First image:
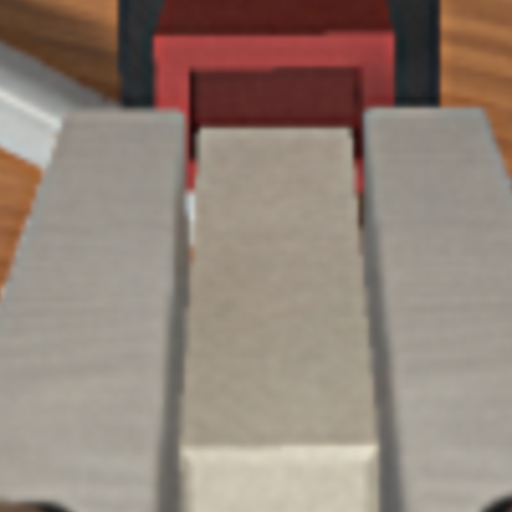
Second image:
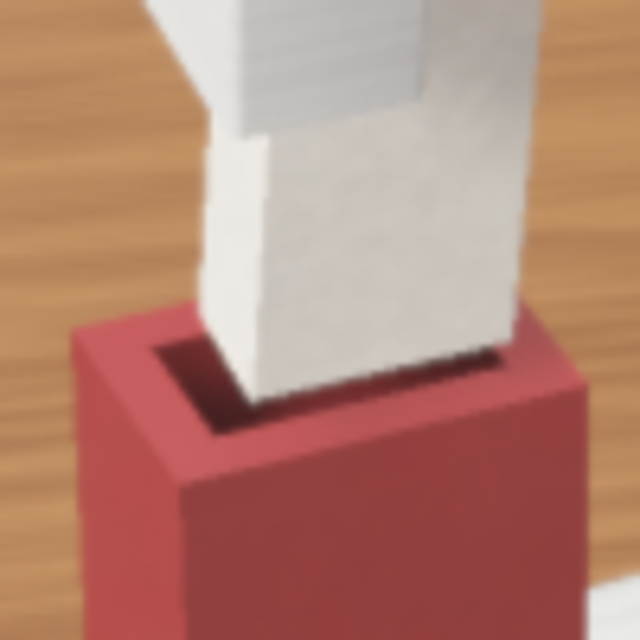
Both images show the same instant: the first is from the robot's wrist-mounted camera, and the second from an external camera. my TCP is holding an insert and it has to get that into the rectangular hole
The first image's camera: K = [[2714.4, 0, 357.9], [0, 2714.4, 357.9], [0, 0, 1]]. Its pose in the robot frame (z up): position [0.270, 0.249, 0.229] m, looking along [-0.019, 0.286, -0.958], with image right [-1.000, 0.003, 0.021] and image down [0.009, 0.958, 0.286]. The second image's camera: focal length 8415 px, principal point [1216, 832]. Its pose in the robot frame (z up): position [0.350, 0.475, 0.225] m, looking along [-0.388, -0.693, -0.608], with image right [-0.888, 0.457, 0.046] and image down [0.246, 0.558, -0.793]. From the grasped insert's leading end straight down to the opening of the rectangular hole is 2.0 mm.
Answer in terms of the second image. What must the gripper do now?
Swing the insert's tail end 3.8 degrees to the left and 7.9 degrees further from the camera, pivoting on its leading end. Shift the insert 0.8 mm to the left and 1.9 mm further from the camera. Then guide it straight in.
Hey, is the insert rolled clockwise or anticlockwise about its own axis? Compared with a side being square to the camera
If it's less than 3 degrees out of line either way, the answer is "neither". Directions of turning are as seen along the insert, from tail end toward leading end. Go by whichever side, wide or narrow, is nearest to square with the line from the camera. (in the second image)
anticlockwise
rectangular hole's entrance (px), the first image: [274, 114]
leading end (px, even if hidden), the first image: [275, 158]
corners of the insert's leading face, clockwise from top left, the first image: [208, 133], [341, 132], [341, 183], [209, 185]
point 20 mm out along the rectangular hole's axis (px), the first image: [271, 196]
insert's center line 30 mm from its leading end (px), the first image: [278, 399]
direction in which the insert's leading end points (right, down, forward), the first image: [-0.03, -0.43, 0.90]
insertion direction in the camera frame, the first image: [-0.02, -0.29, 0.96]
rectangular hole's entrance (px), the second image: [328, 356]
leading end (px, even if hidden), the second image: [355, 339]
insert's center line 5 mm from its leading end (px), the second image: [364, 213]
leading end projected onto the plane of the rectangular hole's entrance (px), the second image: [356, 392]
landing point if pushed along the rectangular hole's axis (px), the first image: [275, 151]
